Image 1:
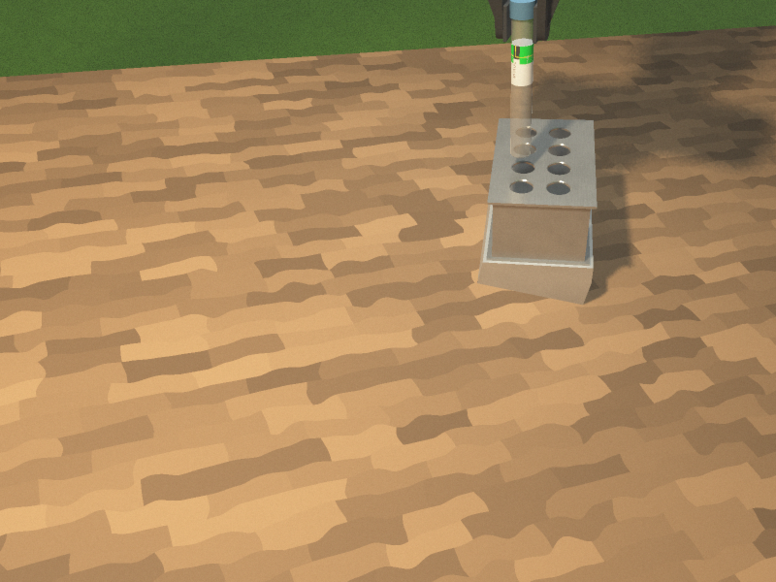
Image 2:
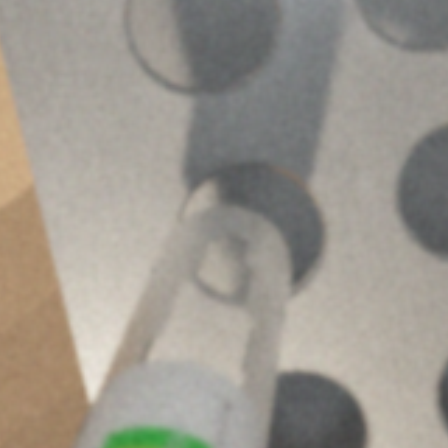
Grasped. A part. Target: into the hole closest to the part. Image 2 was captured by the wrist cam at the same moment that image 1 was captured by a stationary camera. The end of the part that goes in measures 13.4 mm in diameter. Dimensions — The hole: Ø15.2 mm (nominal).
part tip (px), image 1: (520, 154)
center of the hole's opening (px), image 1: (523, 167)
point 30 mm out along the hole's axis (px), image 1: (525, 127)
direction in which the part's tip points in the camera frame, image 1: [0.09, 0.80, 0.60]
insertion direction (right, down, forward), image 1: [0.07, 0.76, 0.65]
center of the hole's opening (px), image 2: (251, 236)
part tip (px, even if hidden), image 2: (225, 267)
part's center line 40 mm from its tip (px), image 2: (187, 399)
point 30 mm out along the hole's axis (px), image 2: (243, 335)
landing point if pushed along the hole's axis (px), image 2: (229, 238)
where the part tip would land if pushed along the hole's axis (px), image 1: (519, 166)
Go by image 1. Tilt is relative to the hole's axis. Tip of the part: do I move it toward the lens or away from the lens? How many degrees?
Away from the lens, 4°
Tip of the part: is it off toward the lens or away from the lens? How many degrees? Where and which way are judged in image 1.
Toward the lens, 4°
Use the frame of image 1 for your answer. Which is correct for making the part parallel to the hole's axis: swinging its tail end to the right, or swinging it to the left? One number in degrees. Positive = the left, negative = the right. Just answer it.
-1
